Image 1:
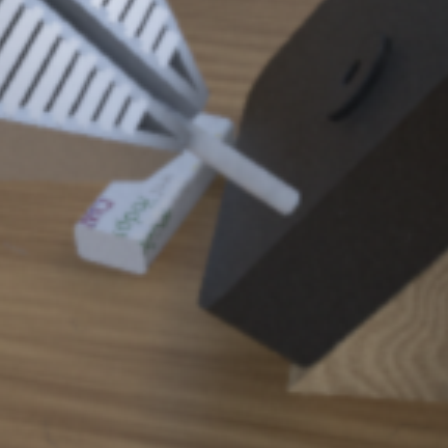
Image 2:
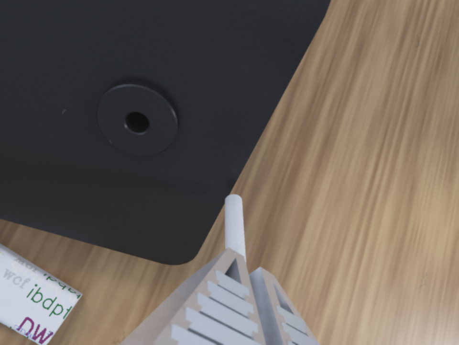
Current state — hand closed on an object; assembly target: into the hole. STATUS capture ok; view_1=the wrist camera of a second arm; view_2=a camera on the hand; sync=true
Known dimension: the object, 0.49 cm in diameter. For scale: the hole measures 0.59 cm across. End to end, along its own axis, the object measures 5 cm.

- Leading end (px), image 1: (292, 204)
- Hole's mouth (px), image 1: (350, 72)
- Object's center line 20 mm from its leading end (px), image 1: (208, 148)
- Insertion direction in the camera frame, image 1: [0.81, 0.52, 0.26]
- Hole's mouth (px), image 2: (136, 123)
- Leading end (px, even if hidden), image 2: (233, 199)
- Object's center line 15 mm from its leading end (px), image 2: (234, 238)
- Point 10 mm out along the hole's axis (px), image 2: (126, 145)
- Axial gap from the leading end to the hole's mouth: 1.1 mm
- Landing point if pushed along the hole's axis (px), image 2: (233, 197)
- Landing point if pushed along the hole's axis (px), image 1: (297, 207)
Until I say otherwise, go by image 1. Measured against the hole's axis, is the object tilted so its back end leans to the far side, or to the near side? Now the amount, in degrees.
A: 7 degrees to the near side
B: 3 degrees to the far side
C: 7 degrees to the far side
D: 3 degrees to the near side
D
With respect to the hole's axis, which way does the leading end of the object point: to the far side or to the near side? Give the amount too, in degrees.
Far side, 3 degrees
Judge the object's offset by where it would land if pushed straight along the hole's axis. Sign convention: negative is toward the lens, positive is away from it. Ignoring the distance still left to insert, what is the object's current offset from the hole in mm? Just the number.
-19.6
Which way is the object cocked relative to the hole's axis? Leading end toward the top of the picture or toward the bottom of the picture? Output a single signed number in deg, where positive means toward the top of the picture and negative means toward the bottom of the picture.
-1
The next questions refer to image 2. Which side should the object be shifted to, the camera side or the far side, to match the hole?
The camera side, 17.1 mm.
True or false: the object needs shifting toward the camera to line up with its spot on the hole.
True
